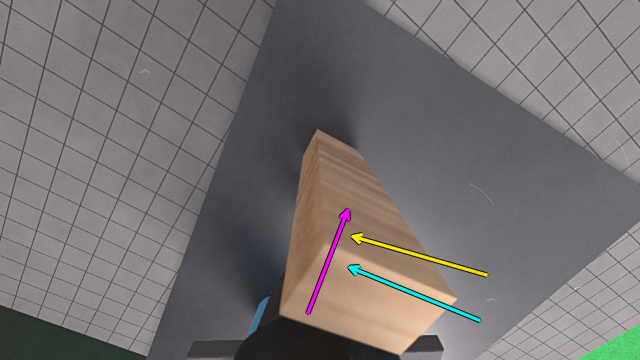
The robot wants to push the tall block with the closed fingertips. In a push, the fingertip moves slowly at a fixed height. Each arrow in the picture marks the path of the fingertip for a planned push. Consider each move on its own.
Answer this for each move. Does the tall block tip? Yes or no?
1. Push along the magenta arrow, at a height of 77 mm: Yes
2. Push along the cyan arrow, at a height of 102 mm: Yes
